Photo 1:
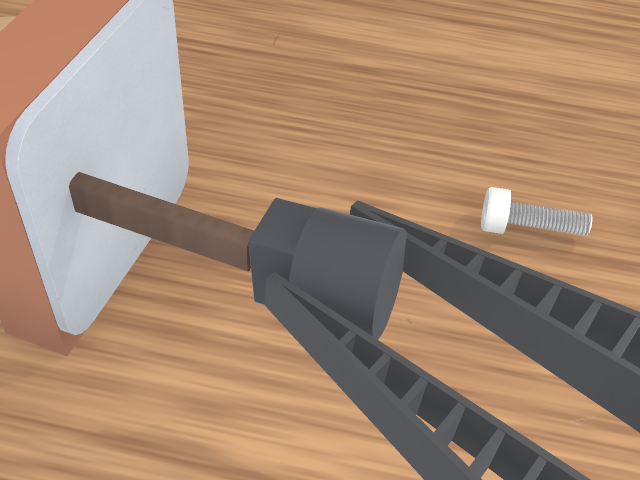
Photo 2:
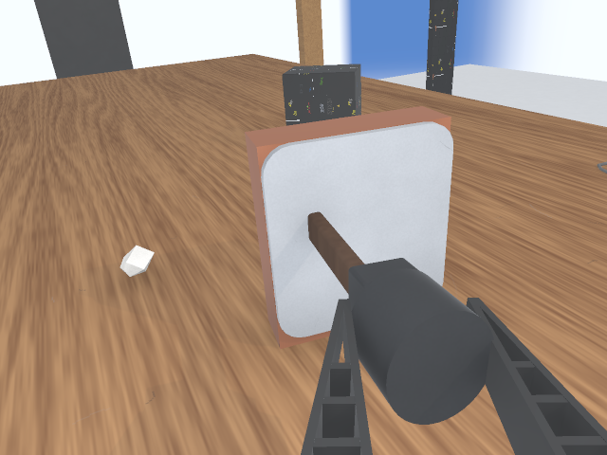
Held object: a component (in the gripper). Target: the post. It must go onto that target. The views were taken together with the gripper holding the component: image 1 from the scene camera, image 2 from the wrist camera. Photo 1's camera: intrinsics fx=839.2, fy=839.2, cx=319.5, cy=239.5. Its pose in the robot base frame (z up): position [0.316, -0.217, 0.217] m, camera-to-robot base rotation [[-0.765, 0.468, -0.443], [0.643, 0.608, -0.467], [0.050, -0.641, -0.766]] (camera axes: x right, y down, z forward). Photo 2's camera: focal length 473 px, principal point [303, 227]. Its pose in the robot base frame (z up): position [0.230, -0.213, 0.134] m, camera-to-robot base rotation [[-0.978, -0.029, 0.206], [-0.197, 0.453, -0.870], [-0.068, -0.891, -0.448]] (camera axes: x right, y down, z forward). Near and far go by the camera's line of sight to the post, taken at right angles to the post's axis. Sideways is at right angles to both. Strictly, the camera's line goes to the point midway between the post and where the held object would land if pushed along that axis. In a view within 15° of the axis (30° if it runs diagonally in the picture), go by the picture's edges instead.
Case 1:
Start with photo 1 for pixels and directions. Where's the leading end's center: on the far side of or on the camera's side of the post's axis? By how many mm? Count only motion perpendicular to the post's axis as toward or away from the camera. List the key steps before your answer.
Photo 1: leading end at [264, 250], post at [251, 251]
Photo 2: leading end at [376, 298], post at [371, 298]
Let g be the gap along the axis, d the offset away from photo 1's camera, and s the offset downward in photo 1
s ≈ -1.3 mm
In photo 1 it looks 2.8 mm out along the axis: 0.96 g + 0.27 d = 2.8
In photo 2 it looks 0.8 mm out along the axis: 0.67 g + 0.74 d + 0.08 s = 0.8
Solving: g = 3.5 mm, d = -1.9 mm
So: 1.9 mm to the camera's side
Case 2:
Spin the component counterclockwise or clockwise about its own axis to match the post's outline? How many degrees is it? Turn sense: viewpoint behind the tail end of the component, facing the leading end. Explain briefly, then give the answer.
Across its leading end, its midline runs from [250, 273] to [277, 228]
Matched to the post, that would run from [250, 274] to [277, 226]
So it's rolled about 3° clockwise
So: 3 degrees counterclockwise
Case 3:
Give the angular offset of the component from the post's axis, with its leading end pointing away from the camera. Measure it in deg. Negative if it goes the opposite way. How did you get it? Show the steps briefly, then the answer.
If it were straight, the component would be seen about 75° from end-on
It's seen about 72° from end-on
Its tail end leans 75 - 72 = 3° towards the camera, so its leading end points away from the camera
So: 3
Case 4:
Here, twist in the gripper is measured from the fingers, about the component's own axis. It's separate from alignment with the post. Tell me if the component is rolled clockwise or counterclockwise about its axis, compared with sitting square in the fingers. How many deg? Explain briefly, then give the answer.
Across its leading end, its midline runs from [250, 273] to [277, 228]
Square in the fingers, that would run from [250, 272] to [277, 228]
So it's rolled about 2° counterclockwise
So: 2 degrees counterclockwise
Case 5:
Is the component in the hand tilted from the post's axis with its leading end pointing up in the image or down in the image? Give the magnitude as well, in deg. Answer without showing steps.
3 degrees down
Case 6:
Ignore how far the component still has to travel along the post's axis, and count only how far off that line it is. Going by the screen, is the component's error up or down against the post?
The error is up on the screen.
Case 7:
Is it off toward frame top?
Yes
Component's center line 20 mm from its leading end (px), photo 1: [341, 271]
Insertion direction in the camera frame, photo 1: [-0.93, -0.31, 0.20]
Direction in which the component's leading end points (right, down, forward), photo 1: [-0.93, -0.25, 0.26]
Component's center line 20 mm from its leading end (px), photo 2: [413, 338]
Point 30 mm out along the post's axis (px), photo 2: [427, 370]
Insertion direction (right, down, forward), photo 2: [-0.30, -0.41, 0.86]
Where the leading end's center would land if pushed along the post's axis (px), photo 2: [371, 291]
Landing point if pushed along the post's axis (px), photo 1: [251, 245]
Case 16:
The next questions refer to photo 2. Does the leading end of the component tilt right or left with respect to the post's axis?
Left
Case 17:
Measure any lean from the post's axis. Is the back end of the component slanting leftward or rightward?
It slants rightward.
